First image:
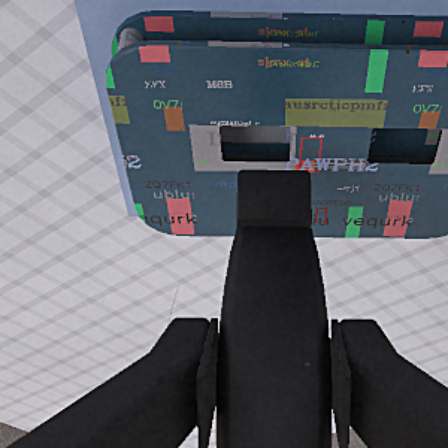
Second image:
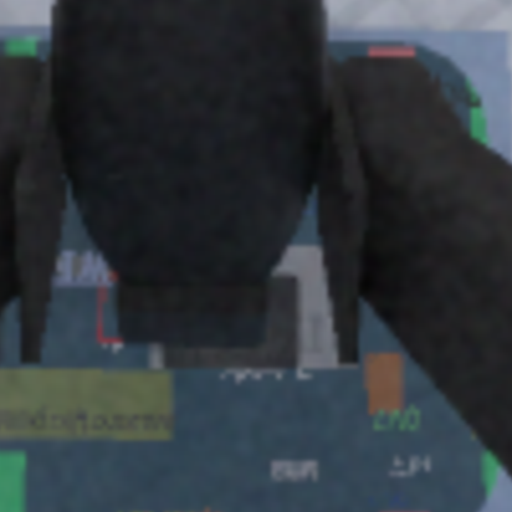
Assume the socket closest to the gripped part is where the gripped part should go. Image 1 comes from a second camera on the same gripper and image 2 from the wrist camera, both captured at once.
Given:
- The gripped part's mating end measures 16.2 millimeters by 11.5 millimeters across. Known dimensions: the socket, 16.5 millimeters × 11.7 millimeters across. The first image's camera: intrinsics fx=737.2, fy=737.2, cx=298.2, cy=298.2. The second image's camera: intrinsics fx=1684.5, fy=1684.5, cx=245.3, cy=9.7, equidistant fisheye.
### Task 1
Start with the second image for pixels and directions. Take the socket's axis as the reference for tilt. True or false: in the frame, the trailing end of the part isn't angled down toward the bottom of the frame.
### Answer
True
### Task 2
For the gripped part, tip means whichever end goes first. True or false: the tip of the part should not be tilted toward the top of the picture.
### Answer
False
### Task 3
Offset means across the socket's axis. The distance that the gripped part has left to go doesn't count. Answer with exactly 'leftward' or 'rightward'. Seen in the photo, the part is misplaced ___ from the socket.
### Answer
leftward
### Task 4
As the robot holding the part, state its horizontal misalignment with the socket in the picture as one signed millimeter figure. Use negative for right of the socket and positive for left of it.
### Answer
+4 mm
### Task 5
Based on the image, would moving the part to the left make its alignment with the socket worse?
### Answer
Yes
